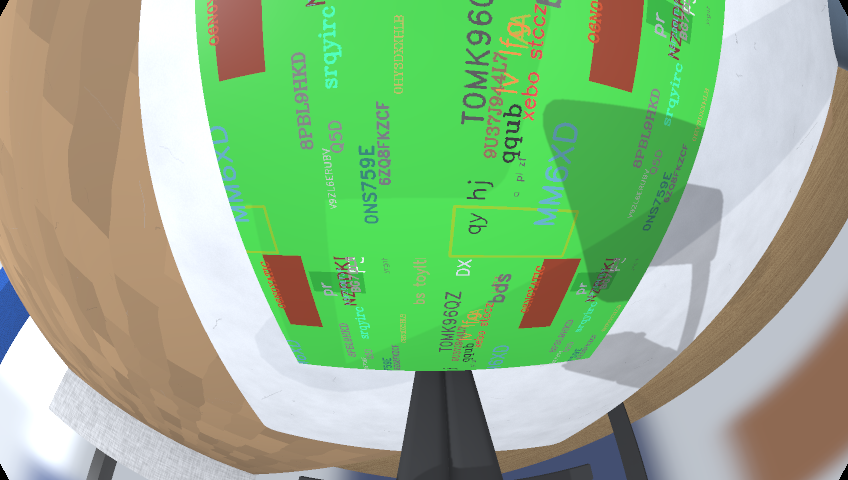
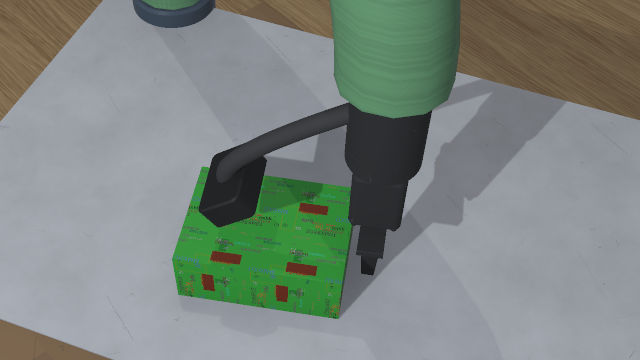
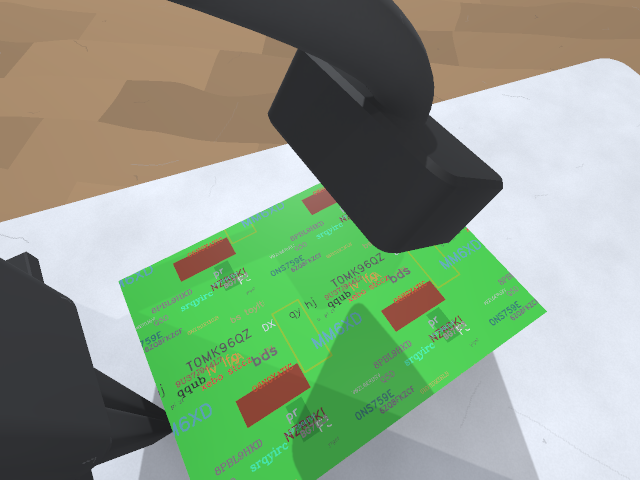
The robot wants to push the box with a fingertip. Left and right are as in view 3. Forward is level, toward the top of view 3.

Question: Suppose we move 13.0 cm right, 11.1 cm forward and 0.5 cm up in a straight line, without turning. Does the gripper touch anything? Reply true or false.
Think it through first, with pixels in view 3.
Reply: Path of the gripper's tip: (160, 427) to (425, 209)
Height above the table: 0.6 cm to 1.1 cm
After 1.0 cm, a finger hits the box at (148, 365).
Answer: true
